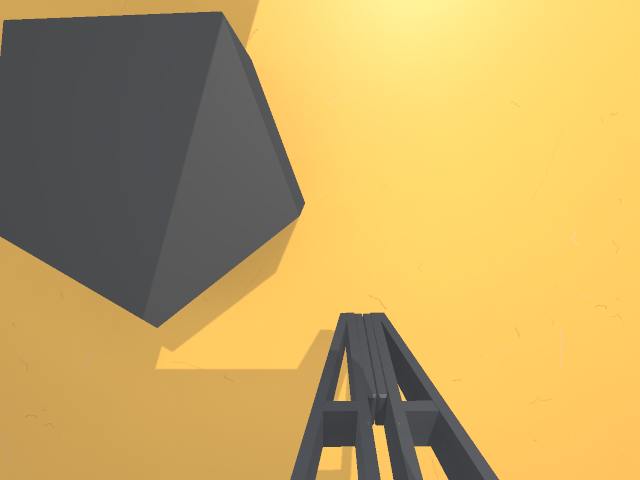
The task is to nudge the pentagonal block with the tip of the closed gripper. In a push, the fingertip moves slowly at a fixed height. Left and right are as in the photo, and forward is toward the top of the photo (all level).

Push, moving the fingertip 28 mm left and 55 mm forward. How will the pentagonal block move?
It slides, and turns counterclockwise by about 45° (seen from above).
